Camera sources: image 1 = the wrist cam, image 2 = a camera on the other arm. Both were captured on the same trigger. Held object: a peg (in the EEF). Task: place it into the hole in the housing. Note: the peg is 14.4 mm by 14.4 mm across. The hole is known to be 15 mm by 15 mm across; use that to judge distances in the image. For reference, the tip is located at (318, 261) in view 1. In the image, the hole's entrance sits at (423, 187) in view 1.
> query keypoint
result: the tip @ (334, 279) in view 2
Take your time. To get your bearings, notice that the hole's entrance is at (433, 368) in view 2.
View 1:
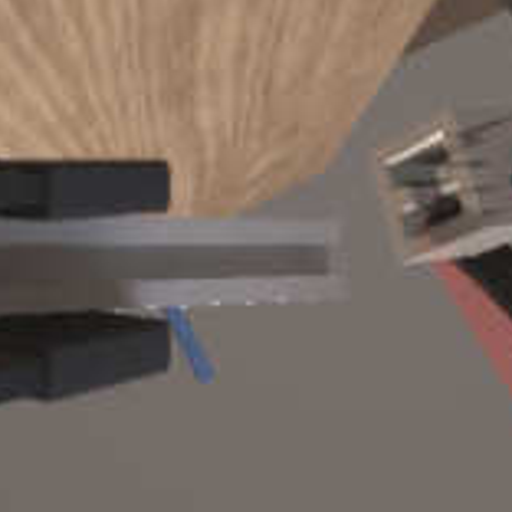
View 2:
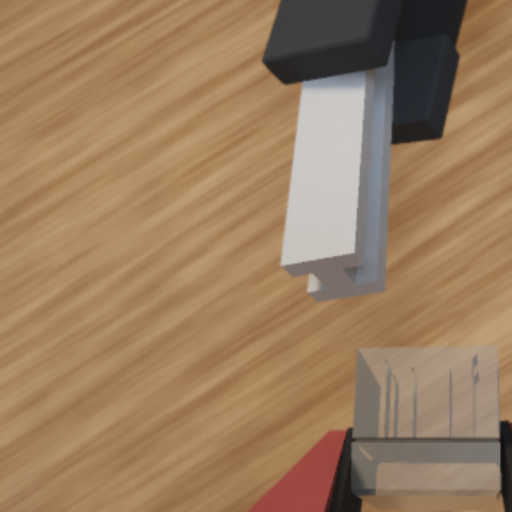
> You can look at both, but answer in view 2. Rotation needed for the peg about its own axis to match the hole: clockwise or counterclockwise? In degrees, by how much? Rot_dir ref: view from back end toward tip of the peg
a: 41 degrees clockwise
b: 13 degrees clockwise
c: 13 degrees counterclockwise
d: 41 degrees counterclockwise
c

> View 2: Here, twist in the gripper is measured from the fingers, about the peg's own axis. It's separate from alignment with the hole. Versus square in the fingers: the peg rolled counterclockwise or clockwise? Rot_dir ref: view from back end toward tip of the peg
counterclockwise

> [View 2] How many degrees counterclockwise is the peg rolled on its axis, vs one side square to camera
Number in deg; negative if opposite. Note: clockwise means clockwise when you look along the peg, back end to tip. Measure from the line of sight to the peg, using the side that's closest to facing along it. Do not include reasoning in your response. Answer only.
-28

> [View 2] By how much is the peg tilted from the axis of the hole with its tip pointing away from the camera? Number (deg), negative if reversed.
-5

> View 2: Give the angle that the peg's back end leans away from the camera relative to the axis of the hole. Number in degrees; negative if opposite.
5

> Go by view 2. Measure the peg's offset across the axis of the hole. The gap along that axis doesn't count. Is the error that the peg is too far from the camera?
No

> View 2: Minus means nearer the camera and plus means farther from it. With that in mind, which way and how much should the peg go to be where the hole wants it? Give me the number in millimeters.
+5.0 mm

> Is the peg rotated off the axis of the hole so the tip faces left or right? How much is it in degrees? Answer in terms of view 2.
0 degrees
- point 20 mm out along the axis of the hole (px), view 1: (348, 190)
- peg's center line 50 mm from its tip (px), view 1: (72, 265)
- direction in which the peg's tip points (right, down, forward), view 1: [0.74, 0.07, 0.67]
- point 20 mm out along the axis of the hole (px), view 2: (435, 272)
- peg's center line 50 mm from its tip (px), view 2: (350, 81)
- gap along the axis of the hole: 15.1 mm
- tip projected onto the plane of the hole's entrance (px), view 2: (328, 355)
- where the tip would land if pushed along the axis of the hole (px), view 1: (373, 255)

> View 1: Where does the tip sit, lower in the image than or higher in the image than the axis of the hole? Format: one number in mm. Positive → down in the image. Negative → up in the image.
12.6

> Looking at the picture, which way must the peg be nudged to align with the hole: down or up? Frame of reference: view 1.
Up
